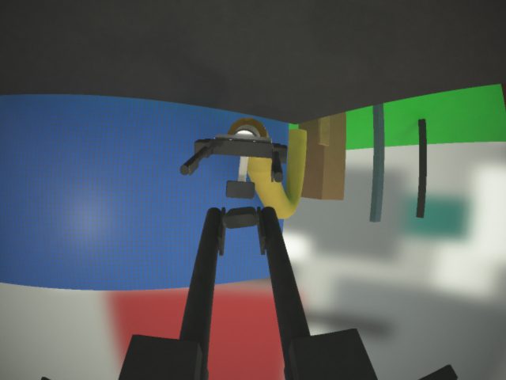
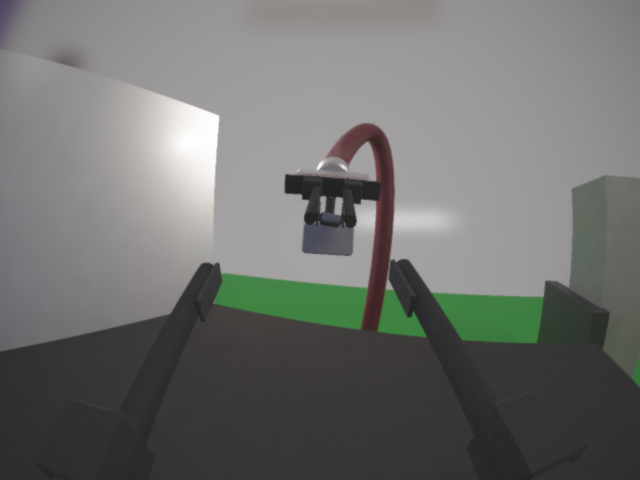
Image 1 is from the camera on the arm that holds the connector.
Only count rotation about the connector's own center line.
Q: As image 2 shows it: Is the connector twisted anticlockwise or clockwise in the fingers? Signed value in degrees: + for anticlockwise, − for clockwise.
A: -6
